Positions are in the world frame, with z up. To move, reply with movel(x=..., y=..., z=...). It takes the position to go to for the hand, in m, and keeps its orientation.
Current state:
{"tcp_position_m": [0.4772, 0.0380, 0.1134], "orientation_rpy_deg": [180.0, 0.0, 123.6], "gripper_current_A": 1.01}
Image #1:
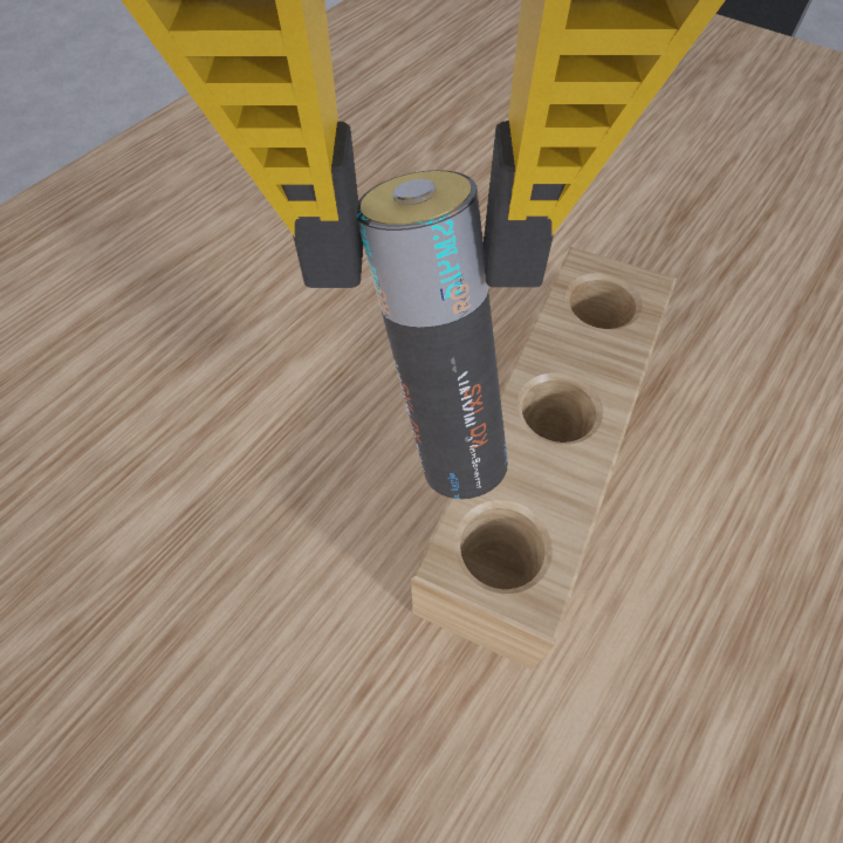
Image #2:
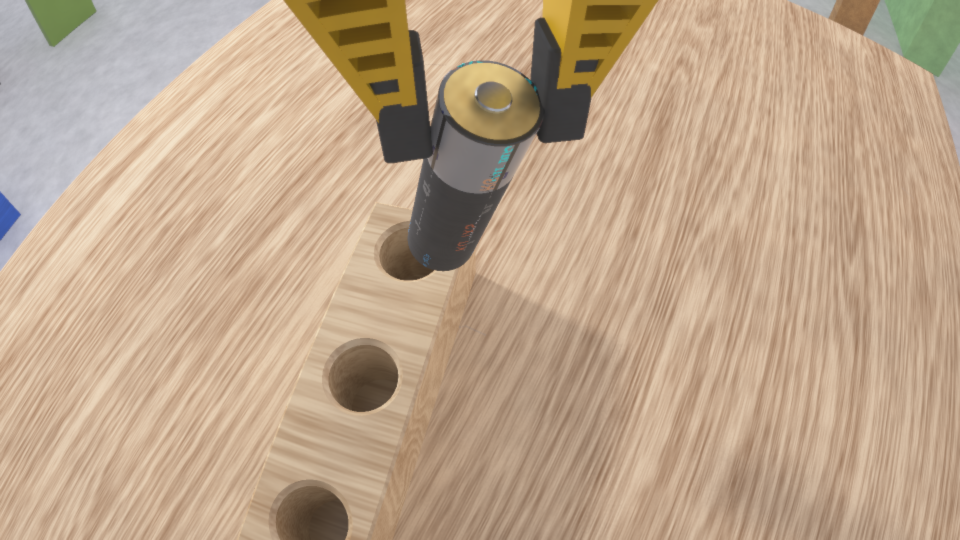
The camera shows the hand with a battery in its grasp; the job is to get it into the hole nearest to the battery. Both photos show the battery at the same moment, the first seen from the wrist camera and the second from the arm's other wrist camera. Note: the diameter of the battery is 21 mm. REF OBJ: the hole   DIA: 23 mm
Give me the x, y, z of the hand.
[0.4772, 0.0380, 0.1134]
